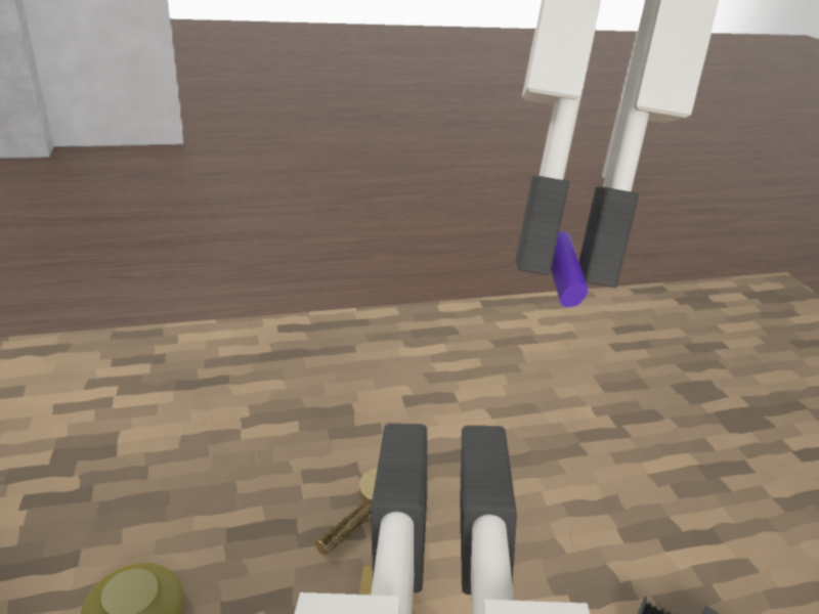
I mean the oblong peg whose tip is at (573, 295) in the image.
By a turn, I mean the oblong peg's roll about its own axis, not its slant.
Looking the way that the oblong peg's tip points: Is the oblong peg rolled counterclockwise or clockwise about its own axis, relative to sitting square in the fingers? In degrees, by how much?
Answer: Counterclockwise, 12°

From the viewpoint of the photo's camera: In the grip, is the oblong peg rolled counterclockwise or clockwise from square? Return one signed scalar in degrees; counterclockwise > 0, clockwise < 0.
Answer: -12

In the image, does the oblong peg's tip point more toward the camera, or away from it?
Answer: Toward

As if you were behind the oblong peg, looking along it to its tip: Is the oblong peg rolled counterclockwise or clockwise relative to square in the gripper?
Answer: Counterclockwise

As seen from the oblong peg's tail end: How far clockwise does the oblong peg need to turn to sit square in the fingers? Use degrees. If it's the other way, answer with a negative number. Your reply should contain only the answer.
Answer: 12
